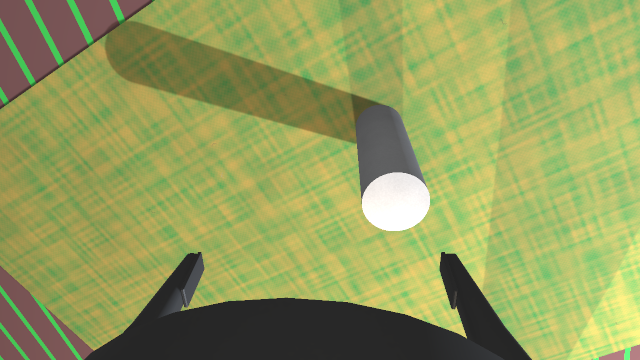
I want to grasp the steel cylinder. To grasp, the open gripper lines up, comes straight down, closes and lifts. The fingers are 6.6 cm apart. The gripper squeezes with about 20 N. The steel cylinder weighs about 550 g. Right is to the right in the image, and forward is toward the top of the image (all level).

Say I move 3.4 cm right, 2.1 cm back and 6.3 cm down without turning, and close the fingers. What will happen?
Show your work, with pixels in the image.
Open fingertips: (327, 211) and (483, 210)
Their height above the table: 10.7 cm
Way in: clear.
Between the pads: nothing. They close 1.0 cm short of it.
Answer: The fingers miss it, and close on air.

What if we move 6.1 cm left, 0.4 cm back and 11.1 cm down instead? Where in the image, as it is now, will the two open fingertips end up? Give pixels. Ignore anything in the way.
(146, 129) and (273, 127)

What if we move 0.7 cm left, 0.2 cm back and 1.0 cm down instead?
(190, 245) and (409, 245)
